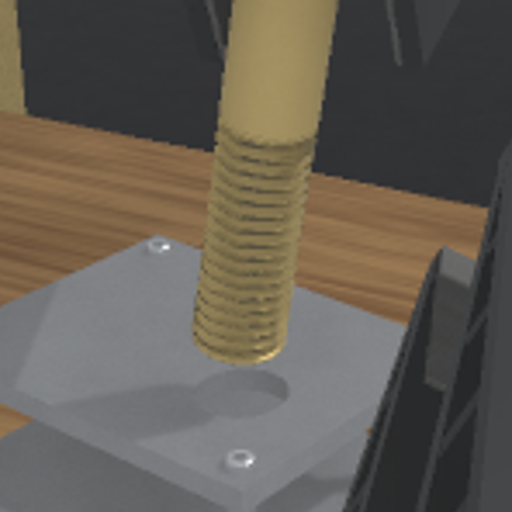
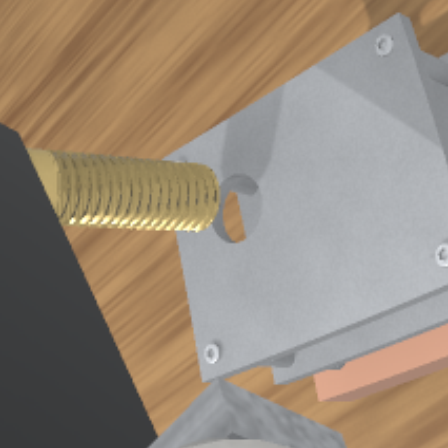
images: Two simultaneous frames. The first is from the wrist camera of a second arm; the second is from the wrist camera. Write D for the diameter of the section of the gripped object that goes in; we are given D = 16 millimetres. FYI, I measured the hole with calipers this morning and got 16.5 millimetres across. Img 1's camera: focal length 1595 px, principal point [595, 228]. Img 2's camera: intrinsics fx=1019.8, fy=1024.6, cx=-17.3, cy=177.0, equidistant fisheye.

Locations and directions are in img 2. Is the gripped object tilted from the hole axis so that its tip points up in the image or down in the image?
up
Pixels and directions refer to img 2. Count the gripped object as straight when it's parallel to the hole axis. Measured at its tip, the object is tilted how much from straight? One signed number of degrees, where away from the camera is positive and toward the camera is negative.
-7°
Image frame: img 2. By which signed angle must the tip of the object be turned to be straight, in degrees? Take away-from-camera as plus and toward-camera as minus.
+7°
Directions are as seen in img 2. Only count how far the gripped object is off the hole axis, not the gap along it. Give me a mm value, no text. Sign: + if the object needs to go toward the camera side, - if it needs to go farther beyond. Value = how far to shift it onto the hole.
1.3
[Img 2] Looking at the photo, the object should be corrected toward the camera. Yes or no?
Yes
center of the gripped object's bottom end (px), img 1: [237, 340]
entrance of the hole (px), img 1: [241, 392]
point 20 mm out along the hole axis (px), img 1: [238, 290]
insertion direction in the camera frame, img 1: [-0.07, 0.90, 0.42]
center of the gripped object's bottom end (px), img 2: [200, 197]
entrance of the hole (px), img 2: [235, 208]
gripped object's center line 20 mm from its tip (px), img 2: [128, 192]
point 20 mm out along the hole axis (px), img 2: [176, 195]
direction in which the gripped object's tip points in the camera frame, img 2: [0.90, 0.06, 0.44]
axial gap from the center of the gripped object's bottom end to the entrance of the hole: 11.2 mm
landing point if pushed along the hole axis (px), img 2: [232, 204]
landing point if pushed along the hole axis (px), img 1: [239, 397]
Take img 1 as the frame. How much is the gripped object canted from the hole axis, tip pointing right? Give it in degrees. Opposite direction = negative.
-8
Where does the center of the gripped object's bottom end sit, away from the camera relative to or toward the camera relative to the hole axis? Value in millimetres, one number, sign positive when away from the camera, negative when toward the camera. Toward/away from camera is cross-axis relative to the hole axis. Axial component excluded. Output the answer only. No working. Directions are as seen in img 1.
-1.5
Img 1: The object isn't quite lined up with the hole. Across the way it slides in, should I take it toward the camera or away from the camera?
away
